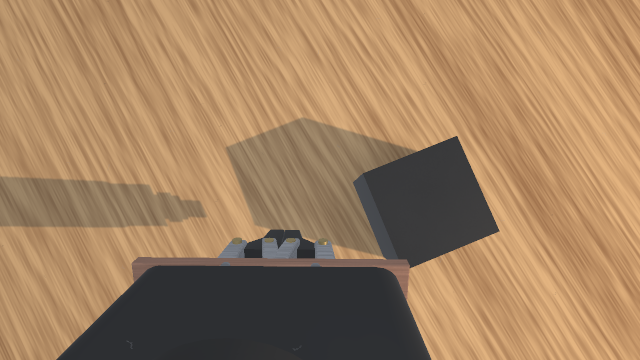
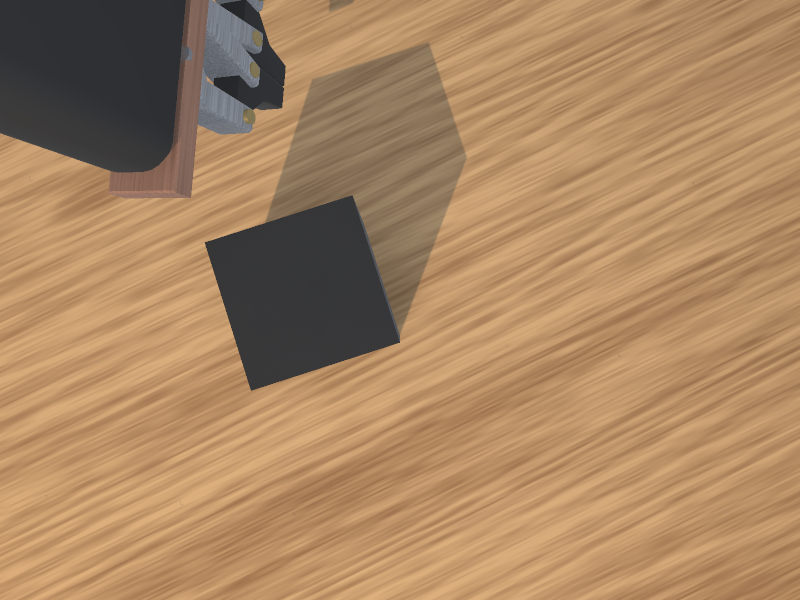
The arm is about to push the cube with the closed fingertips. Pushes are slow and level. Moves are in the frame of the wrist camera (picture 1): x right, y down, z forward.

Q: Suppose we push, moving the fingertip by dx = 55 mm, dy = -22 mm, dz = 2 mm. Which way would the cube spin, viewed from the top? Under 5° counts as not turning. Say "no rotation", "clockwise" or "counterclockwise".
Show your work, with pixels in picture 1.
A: The push goes from [284, 238] to [386, 197].
In picture 1, it goes mostly right.
The center of mass is at [416, 203]. Projected to the push's height, it's at [423, 202].
The push's line passes above the center of mass.
Pushing right, above the center of mass, turns it clockwise.
Answer: clockwise
